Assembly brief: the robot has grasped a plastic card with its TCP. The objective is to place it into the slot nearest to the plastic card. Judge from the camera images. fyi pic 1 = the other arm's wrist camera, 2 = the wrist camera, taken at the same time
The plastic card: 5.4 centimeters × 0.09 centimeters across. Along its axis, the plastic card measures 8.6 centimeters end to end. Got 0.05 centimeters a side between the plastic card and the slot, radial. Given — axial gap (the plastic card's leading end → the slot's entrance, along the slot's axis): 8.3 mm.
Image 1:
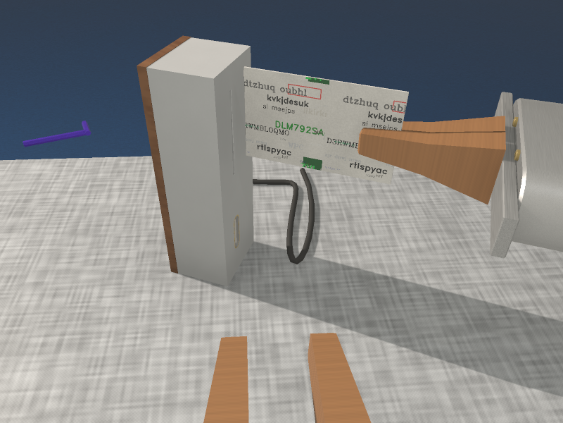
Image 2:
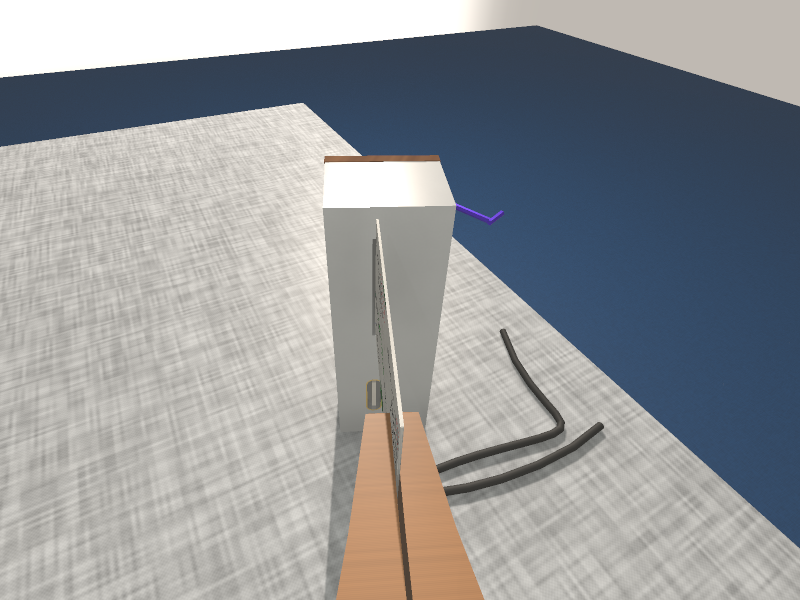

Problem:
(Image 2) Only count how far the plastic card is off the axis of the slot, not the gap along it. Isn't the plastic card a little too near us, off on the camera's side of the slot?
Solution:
Yes
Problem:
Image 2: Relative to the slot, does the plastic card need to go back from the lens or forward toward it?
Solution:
Back from the lens, 15.1 mm.
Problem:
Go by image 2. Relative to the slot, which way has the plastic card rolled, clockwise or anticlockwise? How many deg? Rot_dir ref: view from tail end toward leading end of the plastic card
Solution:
0 deg
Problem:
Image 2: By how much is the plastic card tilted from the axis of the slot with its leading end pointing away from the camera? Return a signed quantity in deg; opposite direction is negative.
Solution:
0
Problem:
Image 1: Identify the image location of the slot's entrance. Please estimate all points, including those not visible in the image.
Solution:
(232, 134)
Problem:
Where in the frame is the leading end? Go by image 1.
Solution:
(245, 113)
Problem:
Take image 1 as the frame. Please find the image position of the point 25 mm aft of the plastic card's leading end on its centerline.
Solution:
(287, 121)
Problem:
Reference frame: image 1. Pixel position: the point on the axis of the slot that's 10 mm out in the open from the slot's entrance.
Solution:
(248, 138)
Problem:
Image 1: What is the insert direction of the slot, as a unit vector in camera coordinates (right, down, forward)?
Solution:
[-0.95, -0.21, 0.24]
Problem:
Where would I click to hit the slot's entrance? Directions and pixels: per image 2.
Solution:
(374, 291)
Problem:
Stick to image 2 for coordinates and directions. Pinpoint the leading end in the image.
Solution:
(376, 276)
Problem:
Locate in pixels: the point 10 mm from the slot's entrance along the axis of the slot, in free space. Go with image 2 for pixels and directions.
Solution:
(376, 307)
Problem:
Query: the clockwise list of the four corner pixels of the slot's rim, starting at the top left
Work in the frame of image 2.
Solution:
(372, 240), (377, 240), (376, 334), (372, 335)
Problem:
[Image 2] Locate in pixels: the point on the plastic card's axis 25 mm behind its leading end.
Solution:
(380, 320)
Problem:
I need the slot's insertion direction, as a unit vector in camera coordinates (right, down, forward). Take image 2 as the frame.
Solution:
[-0.09, -0.66, 0.75]
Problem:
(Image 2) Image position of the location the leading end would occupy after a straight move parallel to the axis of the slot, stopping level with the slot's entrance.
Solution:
(375, 264)
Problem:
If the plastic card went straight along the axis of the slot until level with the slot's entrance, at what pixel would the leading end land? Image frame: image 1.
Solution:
(231, 111)
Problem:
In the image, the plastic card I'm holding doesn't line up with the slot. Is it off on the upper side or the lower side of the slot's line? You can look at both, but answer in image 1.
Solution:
upper
